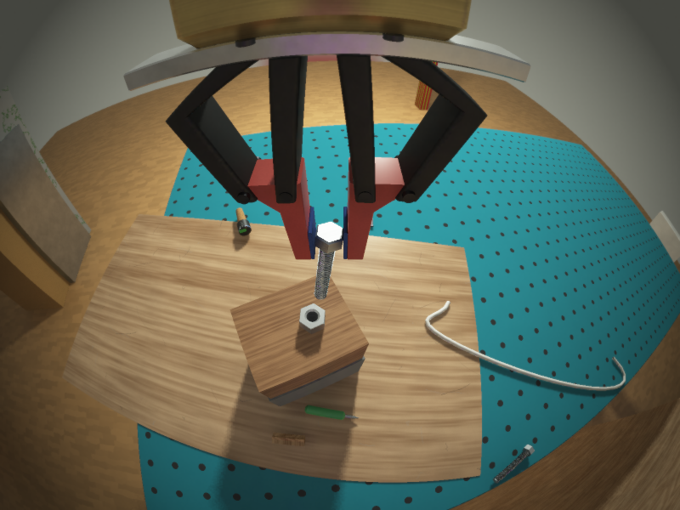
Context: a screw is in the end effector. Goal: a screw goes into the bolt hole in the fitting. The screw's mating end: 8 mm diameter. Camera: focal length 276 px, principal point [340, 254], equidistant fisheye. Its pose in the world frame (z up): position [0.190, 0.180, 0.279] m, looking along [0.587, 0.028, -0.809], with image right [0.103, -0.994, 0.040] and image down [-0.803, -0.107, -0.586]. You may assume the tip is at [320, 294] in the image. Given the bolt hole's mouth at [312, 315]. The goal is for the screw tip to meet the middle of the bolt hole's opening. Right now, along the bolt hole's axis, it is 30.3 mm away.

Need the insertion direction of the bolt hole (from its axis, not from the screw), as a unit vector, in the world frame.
[0.00, 0.00, -1.00]

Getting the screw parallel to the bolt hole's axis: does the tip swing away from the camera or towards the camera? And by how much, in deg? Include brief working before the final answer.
Tip at [320, 294]
50 mm back along its center line: [328, 241]
If it were straight, that would be at [318, 243]
The difference has a component of 2.1 px away from the camera
At about 1.69 px/mm, that's 2.1 / 1.69 = 1.2 mm
Its tail end leans asin(1.2 / 50) = 1° that way, so its tip points towards the camera
Final answer: 1 degree away

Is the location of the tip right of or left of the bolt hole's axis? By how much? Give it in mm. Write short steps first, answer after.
Tip at [320, 294], bolt hole at [312, 315]
Gap along the axis ≈ 30.3 mm
Pushed straight in, it lands at [321, 314]
Its miss has a component of 9.3 px right
Scale that way ≈ 1.41 px/mm
Offset = 9.3 / 1.41 = 6.6 mm
Final answer: 6.6 mm right

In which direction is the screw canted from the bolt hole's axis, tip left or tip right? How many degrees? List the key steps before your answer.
Tip at [320, 294]
50 mm back along its center line: [328, 241]
If it were straight, that would be at [318, 243]
The difference has a component of 10.3 px right
At about 2.16 px/mm, that's 10.3 / 2.16 = 4.8 mm
Its tail end leans asin(4.8 / 50) = 6° that way, so its tip points left
Final answer: 6 degrees left

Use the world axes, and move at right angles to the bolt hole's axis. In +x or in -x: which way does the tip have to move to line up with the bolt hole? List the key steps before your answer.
Move right ≈ -6.6 mm, along [0.22, -0.98, 0.00]
Move away from the camera ≈ -0.7 mm, along [0.98, 0.22, 0.00]
x: -6.6 × 0.22 + -0.7 × 0.98 = -2.1 mm
Final answer: -x

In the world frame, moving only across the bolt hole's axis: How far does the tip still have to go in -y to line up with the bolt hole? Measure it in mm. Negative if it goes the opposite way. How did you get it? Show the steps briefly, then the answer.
Move right ≈ -6.6 mm, along [0.22, -0.98, 0.00]
Move away from the camera ≈ -0.7 mm, along [0.98, 0.22, 0.00]
y: -6.6 × -0.98 + -0.7 × 0.22 = 6.3 mm
Final answer: -6.3

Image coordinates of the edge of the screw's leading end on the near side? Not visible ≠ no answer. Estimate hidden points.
[321, 300]

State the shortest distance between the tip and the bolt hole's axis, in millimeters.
6.6
